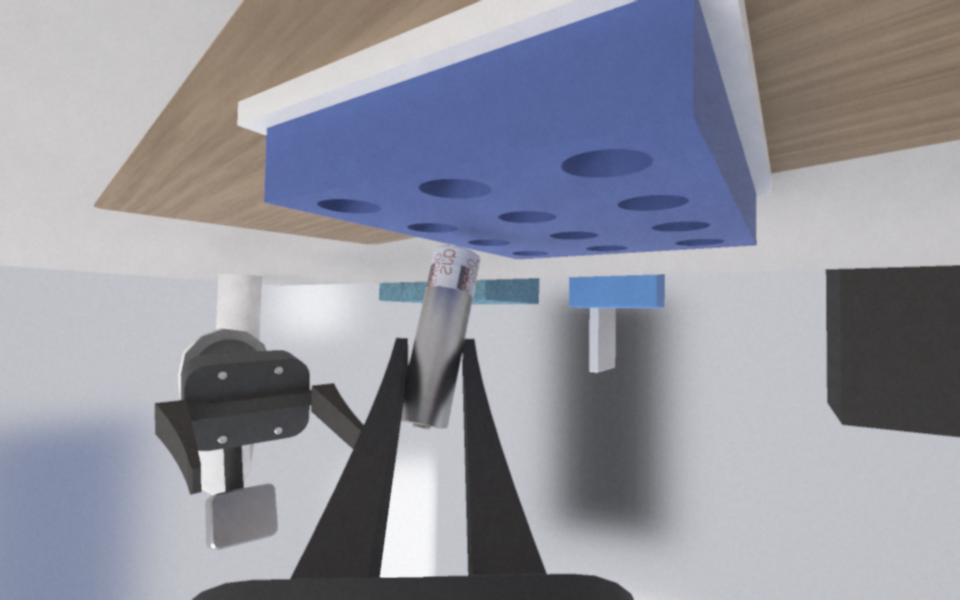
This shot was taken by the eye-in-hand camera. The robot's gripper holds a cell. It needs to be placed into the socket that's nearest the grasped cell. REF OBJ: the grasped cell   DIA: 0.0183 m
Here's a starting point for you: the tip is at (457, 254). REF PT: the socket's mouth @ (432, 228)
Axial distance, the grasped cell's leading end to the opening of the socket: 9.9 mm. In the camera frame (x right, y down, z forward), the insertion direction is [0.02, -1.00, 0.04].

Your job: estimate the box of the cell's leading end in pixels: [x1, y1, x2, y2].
[434, 244, 480, 263]
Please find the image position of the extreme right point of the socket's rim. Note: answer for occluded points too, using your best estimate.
(457, 228)
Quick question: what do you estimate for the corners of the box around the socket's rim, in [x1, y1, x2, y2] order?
[406, 223, 457, 232]
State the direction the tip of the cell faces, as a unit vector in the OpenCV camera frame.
[0.18, -0.95, 0.25]
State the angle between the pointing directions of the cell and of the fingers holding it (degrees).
50
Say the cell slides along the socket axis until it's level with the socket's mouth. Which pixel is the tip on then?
(458, 229)
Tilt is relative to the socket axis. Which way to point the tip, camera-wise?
Toward the camera.
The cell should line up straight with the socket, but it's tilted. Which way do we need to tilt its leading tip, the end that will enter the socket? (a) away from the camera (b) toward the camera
b
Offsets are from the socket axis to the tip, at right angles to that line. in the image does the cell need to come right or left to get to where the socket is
left
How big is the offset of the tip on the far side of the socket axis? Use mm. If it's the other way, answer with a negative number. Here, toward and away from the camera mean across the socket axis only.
0.3
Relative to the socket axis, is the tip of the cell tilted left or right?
right
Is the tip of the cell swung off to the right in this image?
Yes.
